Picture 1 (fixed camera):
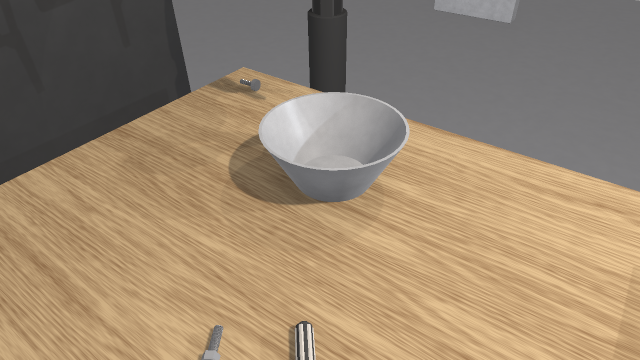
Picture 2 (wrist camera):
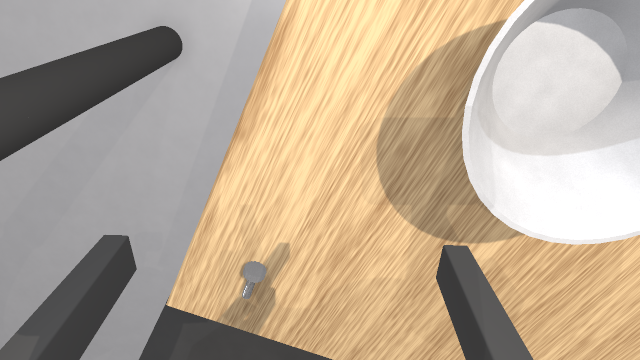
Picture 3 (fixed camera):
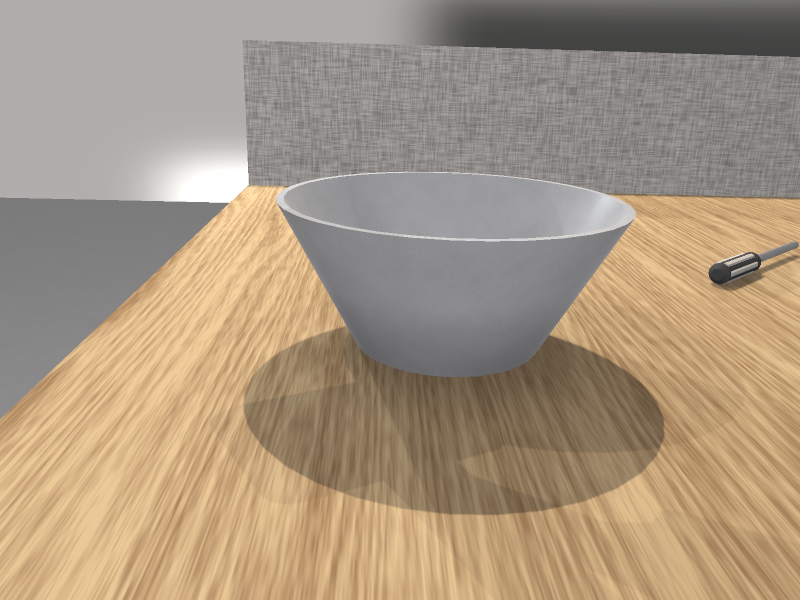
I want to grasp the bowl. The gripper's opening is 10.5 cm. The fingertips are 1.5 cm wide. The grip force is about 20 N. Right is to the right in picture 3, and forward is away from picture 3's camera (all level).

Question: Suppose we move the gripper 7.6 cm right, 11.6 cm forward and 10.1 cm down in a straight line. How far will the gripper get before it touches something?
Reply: All the way
